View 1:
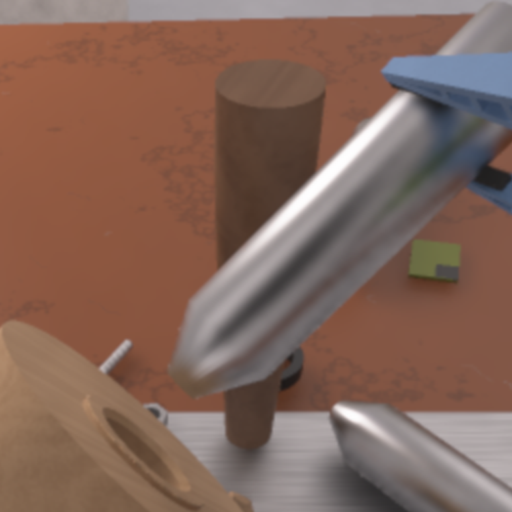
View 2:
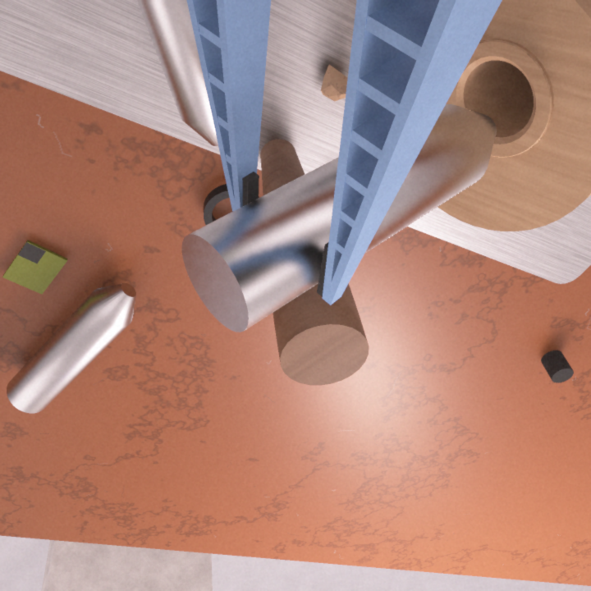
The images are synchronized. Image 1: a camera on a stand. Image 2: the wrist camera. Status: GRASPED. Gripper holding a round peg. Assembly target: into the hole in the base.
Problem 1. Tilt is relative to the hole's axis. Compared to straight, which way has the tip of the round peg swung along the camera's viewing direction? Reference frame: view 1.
Toward the camera
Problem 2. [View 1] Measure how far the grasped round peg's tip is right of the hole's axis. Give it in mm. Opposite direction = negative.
-5.6
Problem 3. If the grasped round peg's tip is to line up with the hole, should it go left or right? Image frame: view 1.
right
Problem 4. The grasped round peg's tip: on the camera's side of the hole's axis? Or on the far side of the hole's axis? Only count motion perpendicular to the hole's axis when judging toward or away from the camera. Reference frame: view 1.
camera's side
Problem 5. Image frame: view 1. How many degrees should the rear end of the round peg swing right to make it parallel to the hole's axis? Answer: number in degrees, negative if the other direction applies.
-2
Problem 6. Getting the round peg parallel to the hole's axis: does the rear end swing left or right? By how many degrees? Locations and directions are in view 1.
left, 2 deg
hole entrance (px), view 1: [147, 449]
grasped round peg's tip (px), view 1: [180, 385]
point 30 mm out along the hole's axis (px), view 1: [222, 371]
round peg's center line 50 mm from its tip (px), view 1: [318, 249]
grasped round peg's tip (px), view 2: [483, 128]
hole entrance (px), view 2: [494, 101]
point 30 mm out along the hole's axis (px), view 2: [448, 131]
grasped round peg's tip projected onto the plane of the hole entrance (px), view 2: [513, 109]
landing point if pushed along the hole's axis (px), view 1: [129, 438]
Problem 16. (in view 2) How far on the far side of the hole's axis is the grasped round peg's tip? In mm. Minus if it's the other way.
-5.3
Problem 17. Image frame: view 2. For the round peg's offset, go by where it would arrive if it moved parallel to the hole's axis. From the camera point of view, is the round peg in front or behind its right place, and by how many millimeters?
In front, 5.3 mm
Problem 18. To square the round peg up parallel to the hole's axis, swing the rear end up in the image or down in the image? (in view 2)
down
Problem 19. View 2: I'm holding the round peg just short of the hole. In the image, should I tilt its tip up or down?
Up
